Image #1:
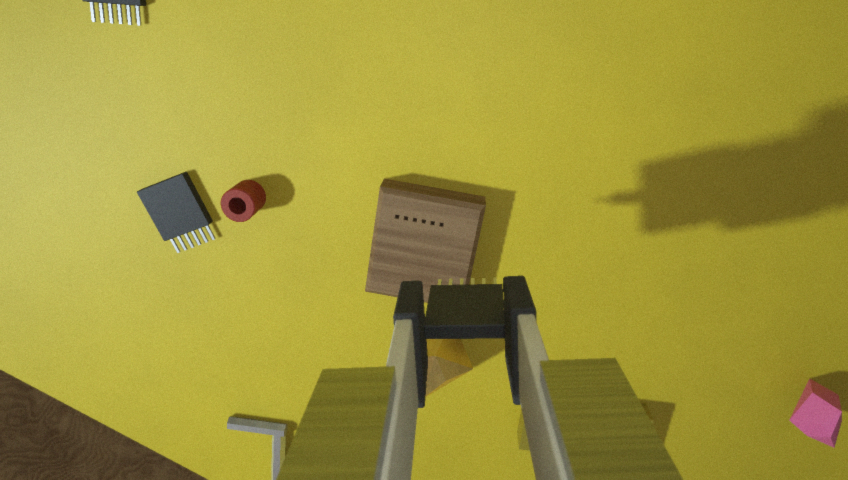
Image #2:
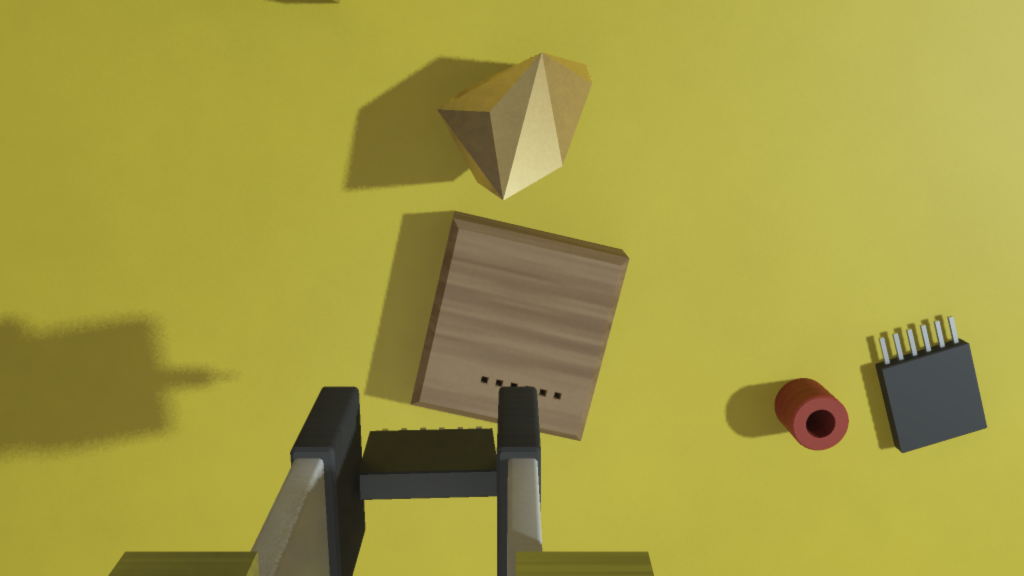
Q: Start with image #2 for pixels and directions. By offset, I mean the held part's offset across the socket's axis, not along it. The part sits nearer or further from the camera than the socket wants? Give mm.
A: Nearer, 6 mm.
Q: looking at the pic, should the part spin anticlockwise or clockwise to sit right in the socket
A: clockwise
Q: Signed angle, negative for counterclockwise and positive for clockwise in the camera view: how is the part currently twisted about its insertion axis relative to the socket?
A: -13.5°
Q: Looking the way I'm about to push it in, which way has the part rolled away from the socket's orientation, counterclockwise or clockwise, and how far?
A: Counterclockwise, 13.5°.
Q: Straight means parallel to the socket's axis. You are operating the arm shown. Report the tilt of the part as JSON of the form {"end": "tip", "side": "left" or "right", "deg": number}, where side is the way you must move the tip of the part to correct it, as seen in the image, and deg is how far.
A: {"end": "tip", "side": "right", "deg": 1.8}
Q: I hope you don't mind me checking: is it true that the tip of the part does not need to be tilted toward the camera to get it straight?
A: No
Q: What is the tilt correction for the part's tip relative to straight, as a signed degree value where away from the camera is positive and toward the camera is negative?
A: -4.0°
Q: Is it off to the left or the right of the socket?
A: left
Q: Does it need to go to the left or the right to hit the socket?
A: right
